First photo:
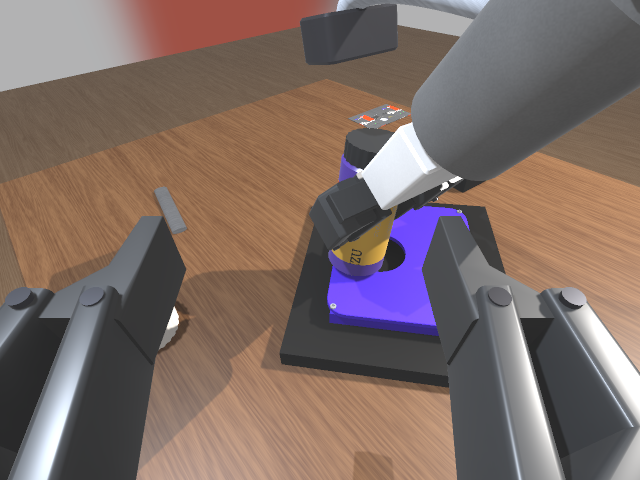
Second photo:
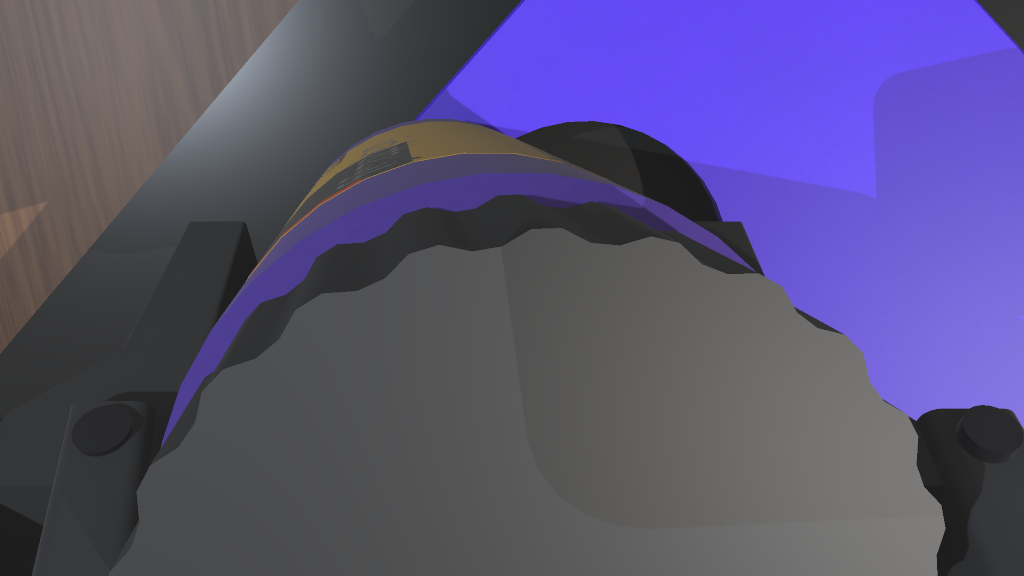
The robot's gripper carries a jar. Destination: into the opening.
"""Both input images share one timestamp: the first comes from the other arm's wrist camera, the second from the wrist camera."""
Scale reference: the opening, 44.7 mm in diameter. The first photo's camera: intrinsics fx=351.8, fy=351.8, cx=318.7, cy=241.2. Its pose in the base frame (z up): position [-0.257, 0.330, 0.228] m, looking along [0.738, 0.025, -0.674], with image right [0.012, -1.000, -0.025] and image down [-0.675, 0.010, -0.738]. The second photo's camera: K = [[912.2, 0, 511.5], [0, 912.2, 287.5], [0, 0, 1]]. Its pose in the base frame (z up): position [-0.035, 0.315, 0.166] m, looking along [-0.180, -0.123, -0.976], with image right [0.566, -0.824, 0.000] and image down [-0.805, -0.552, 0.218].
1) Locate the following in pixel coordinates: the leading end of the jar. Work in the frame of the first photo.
(355, 259)

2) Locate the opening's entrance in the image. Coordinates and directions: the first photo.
(377, 251)

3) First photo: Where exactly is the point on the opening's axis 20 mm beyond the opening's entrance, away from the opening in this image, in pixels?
(379, 232)

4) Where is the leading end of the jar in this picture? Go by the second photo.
(438, 261)

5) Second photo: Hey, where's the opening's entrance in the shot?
(583, 269)

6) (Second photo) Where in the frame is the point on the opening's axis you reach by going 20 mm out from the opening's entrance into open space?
(594, 299)

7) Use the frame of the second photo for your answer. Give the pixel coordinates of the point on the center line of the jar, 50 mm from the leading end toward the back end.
(466, 360)

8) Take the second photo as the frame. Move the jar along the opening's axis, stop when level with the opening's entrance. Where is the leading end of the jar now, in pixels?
(440, 258)

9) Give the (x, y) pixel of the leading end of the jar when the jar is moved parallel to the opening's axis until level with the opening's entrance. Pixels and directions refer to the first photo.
(355, 261)

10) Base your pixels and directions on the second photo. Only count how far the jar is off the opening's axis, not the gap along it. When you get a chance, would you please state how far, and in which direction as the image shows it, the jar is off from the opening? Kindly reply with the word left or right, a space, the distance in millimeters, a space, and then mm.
left 22 mm

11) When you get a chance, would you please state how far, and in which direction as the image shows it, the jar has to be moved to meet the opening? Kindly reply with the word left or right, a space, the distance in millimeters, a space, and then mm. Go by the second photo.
right 22 mm

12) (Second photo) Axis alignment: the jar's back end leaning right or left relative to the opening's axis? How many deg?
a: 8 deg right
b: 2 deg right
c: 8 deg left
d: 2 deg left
a

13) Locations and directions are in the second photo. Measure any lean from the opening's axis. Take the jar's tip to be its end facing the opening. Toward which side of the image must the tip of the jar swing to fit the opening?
Right

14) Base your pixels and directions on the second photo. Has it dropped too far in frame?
No

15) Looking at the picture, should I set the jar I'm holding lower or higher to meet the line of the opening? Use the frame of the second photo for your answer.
lower
